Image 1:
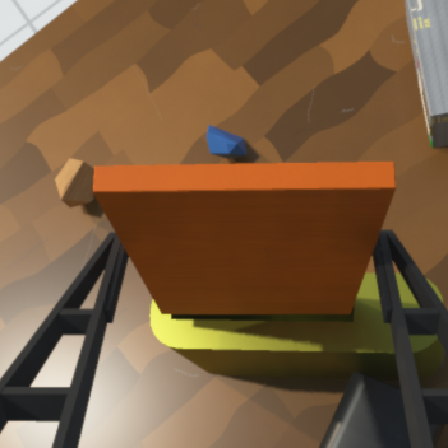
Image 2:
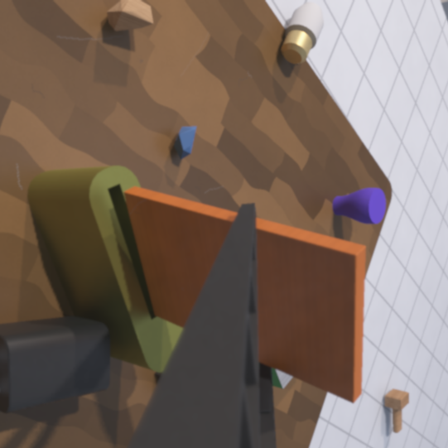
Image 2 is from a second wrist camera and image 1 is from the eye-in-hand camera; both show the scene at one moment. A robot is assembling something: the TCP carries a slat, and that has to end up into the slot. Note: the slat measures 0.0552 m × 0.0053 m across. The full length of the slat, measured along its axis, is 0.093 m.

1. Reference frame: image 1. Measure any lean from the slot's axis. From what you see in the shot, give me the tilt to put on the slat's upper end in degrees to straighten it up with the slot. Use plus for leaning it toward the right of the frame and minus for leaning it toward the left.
-11°
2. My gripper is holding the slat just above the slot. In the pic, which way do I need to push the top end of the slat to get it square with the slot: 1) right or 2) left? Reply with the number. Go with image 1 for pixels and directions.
2
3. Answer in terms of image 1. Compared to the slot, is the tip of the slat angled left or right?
Left.
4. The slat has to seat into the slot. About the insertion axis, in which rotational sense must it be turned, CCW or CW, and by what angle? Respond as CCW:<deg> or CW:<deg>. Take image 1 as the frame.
CW:3
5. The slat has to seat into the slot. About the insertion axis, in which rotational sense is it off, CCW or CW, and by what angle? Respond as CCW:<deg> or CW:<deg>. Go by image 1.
CCW:3
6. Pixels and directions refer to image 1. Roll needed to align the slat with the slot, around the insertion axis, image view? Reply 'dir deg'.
cw 3
